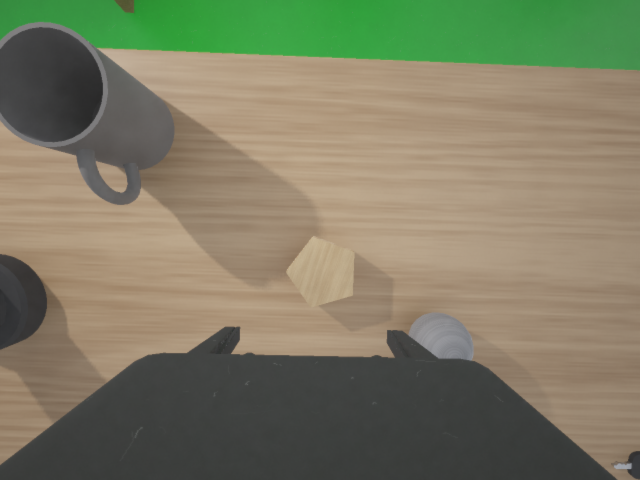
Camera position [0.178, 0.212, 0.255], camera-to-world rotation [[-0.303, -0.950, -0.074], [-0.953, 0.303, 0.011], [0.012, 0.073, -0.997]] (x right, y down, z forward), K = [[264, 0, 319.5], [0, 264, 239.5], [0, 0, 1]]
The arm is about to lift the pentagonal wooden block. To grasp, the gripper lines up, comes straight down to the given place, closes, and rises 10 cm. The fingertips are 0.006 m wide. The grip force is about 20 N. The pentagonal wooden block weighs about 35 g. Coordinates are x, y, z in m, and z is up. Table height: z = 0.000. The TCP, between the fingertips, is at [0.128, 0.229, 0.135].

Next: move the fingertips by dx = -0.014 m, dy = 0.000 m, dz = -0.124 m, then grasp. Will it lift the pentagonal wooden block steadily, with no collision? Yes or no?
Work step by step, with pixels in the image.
Open fingertips: [283, 290] and [356, 291]
Their height above the table: 0.012 m
Way in: clear.
The fingers overlap it by 0.010 m from their tips.
Width at the pads: 0.047 m
Once gripped, the pads press on it about 20° from head-on.
Weight: about 35 g
Center of mass: [323, 270], 0.020 m horizontally from the middle of where it's gripped
The pads can hold that.
Answer: Yes

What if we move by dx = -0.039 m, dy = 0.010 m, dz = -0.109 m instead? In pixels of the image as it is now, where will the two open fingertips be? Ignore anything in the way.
[279, 324] and [356, 326]

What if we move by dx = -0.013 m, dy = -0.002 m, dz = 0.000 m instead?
[253, 356] and [398, 359]

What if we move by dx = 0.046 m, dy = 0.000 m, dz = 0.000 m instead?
[207, 239] and [358, 243]

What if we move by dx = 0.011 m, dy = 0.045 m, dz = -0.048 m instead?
[190, 306] and [295, 309]

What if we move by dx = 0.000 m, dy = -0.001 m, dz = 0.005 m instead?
[239, 337] and [391, 340]

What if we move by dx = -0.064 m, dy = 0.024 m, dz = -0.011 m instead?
[242, 449] and [371, 451]

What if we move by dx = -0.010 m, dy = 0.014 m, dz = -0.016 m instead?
[229, 345] and [358, 348]

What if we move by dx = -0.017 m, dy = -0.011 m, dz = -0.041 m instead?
[284, 325] and [393, 328]
